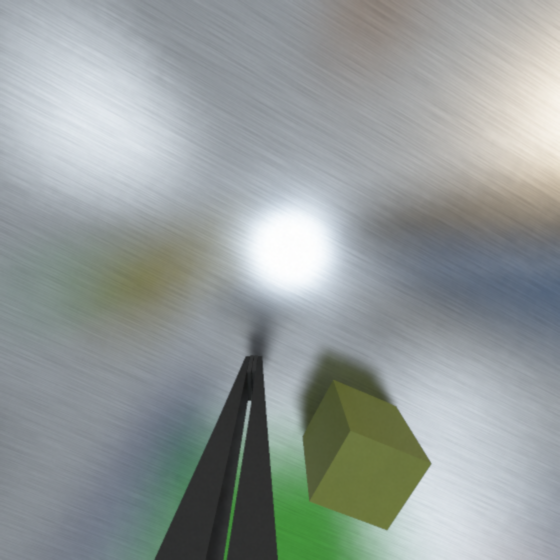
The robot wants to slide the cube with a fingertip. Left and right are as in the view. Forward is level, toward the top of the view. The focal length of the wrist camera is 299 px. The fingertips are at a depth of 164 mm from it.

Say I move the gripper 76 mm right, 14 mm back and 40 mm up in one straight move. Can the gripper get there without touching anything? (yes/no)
no

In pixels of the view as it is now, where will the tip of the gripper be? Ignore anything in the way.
[423, 443]

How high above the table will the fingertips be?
47 mm
